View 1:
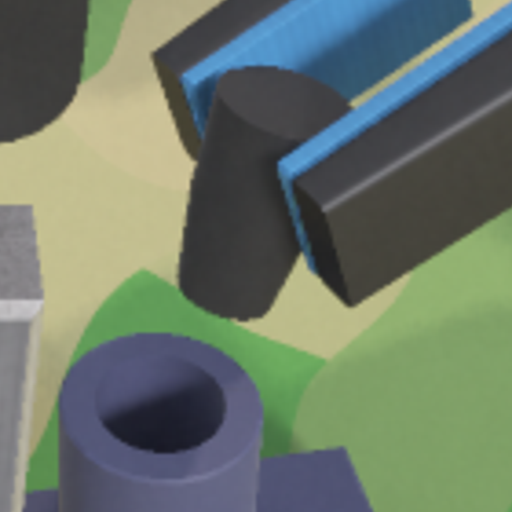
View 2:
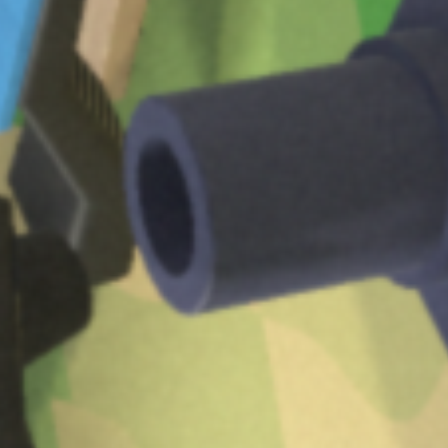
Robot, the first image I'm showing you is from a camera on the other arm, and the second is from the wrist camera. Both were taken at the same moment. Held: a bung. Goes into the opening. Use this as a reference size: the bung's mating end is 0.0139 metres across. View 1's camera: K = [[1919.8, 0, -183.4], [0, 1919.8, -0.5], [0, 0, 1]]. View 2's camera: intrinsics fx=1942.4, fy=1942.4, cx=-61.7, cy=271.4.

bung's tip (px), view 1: [224, 290]
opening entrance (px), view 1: [160, 402]
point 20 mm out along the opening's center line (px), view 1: [164, 272]
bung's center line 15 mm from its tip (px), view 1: [262, 176]
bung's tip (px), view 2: [60, 280]
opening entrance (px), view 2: [164, 206]
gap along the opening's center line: 14 mm
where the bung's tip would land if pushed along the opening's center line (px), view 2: [195, 254]
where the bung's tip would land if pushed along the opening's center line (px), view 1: [218, 379]
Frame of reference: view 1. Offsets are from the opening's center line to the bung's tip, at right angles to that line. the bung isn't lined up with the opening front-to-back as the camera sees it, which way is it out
back, away from the camera
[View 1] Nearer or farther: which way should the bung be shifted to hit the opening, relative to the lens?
Nearer
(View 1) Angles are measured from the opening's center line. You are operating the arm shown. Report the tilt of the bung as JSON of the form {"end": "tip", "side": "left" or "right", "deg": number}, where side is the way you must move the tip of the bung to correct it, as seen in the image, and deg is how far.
{"end": "tip", "side": "right", "deg": 12}
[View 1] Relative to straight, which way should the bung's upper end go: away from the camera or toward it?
Its upper end should go toward the camera.
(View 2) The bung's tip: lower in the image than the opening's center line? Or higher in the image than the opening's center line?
lower
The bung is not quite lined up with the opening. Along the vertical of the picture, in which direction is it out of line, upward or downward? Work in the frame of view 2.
Downward
